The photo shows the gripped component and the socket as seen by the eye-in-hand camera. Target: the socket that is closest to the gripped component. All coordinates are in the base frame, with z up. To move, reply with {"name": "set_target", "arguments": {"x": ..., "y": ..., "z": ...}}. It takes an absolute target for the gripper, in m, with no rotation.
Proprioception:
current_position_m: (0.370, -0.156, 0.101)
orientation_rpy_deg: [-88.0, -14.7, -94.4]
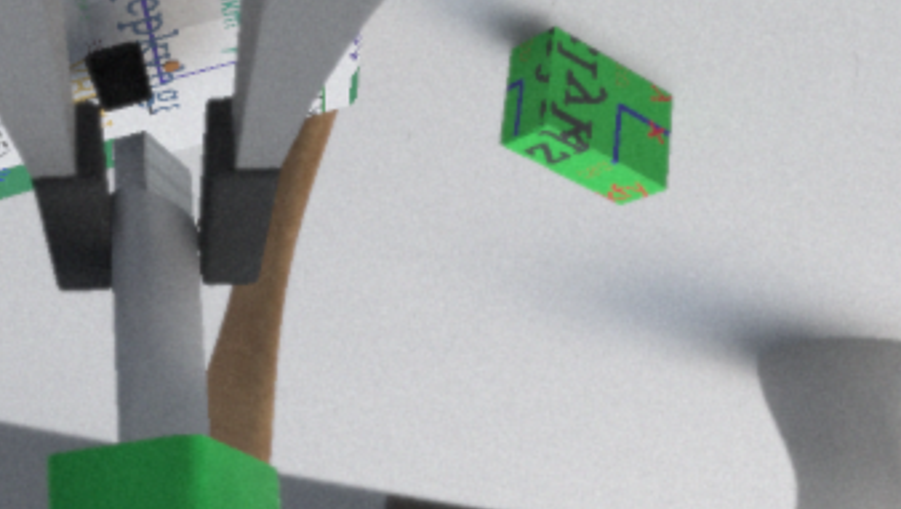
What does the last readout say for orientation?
[-88.0, -14.7, -94.4]
